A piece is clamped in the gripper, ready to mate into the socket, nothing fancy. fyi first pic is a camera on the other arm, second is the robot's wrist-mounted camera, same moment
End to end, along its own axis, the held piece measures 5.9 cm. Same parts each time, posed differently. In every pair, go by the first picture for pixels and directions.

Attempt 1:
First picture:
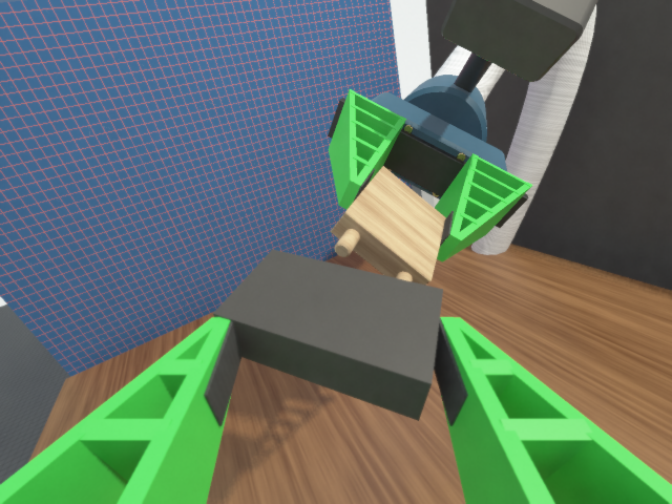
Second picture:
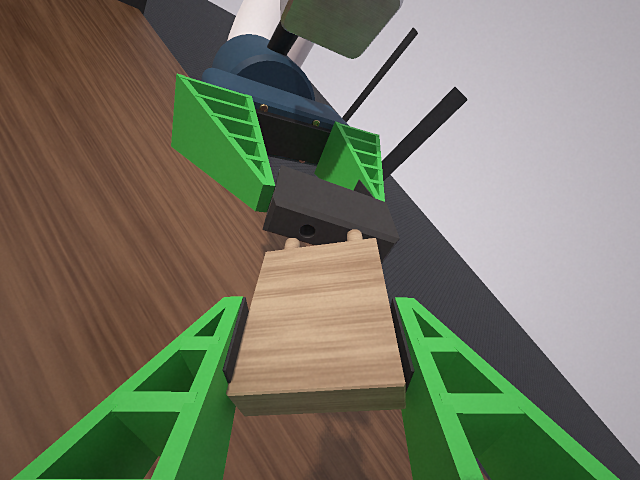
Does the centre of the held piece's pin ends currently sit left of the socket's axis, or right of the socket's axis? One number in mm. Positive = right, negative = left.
5.3

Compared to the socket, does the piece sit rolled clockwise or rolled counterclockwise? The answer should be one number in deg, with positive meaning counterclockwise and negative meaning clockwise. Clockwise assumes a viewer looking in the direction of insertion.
32

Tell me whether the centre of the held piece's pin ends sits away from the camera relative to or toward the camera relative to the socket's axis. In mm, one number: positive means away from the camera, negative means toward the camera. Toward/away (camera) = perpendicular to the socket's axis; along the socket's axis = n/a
-4.0

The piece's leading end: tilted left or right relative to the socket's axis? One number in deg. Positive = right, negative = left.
-2

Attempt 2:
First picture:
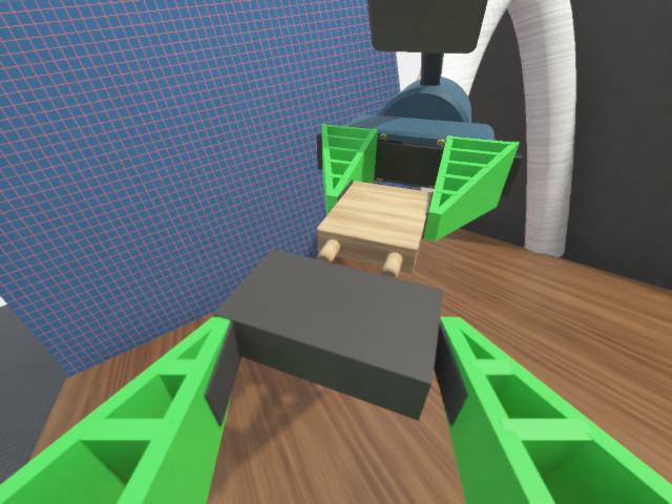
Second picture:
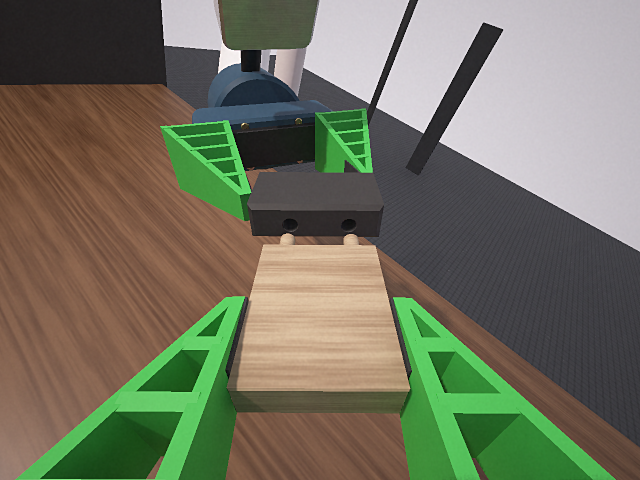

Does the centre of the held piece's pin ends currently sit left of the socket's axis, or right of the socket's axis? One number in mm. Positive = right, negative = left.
0.0

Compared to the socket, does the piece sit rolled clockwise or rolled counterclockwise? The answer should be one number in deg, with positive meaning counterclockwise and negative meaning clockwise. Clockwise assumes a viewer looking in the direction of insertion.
0

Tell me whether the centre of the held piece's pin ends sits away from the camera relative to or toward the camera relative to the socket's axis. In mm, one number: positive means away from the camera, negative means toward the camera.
0.0

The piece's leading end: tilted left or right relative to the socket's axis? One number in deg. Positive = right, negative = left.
0

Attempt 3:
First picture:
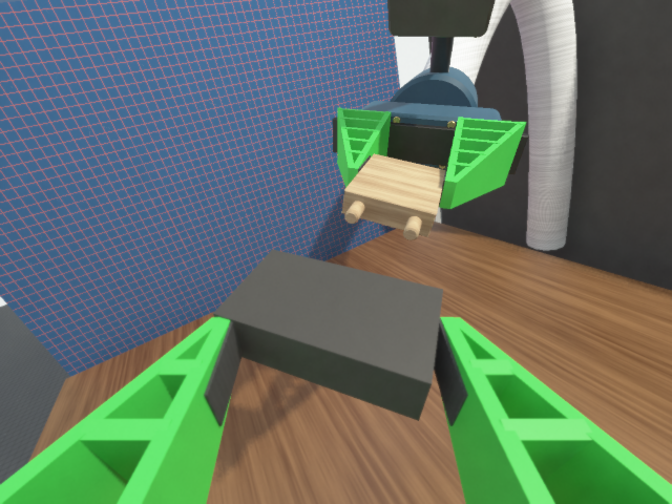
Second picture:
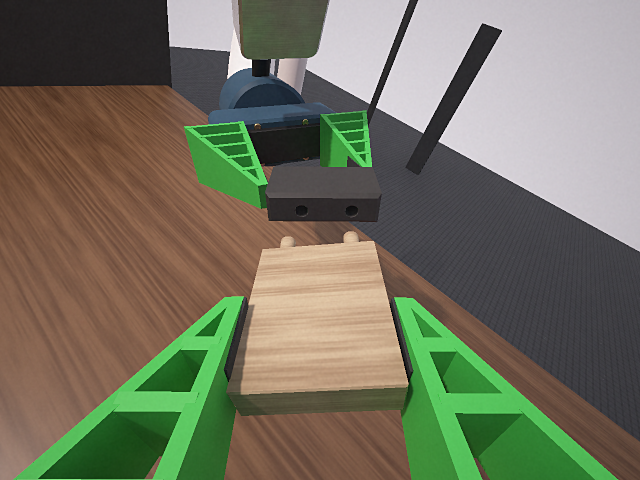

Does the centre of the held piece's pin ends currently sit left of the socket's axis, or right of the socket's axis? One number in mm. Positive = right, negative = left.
1.4

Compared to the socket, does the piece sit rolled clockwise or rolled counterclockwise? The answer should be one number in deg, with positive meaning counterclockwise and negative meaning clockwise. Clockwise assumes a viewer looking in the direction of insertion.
6

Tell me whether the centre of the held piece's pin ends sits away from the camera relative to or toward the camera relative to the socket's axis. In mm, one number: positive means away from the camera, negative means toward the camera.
-6.6

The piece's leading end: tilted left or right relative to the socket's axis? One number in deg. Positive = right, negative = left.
0

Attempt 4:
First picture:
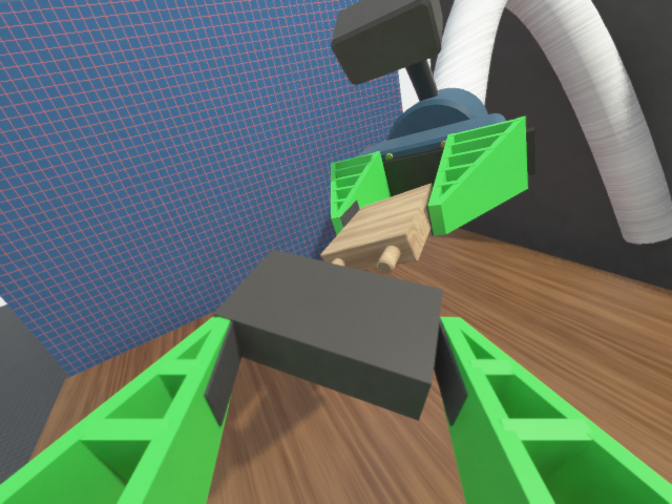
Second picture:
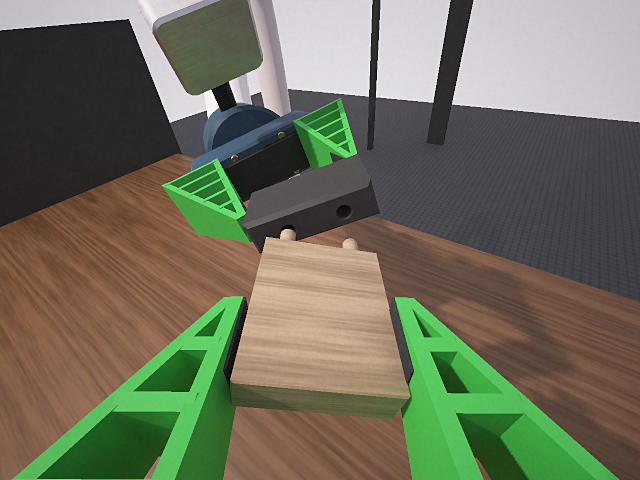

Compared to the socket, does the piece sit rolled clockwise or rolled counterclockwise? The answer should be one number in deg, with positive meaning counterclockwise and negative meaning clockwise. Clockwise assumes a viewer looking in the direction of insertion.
-31

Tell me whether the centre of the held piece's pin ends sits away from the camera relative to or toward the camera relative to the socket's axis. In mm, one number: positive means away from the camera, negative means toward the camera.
2.4

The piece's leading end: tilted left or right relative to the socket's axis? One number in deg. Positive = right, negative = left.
-4

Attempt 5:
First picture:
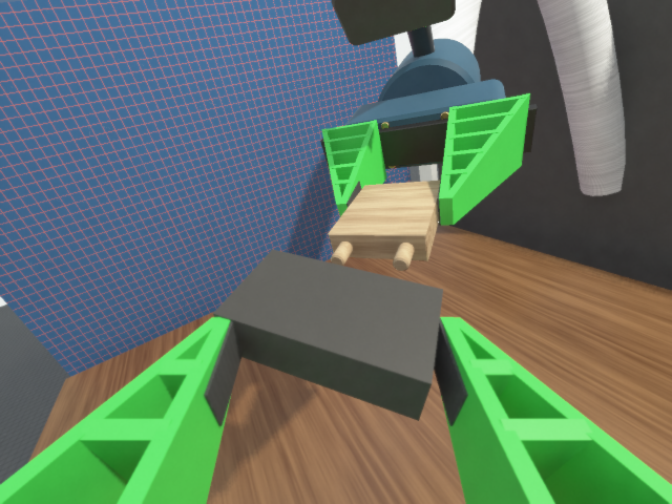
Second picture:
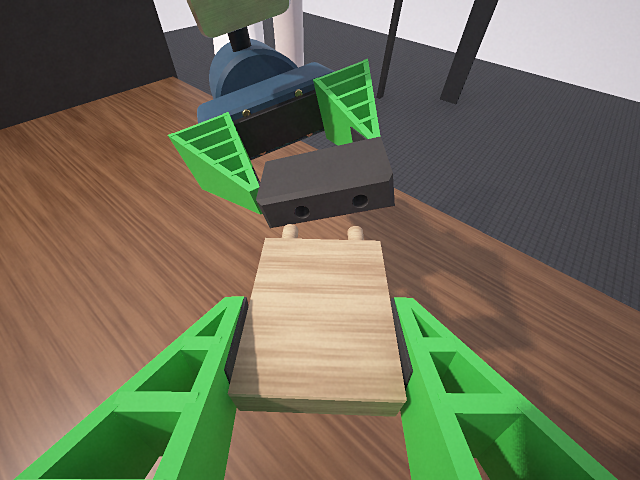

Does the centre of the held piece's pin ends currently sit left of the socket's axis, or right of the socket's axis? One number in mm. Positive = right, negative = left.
3.1

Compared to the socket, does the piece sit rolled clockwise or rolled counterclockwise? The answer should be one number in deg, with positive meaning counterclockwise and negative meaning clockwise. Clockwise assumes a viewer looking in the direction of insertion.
-14

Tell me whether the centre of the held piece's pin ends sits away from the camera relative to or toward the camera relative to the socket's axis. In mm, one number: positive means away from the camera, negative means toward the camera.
-1.0

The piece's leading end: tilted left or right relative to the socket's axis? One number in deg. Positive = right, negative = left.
-1
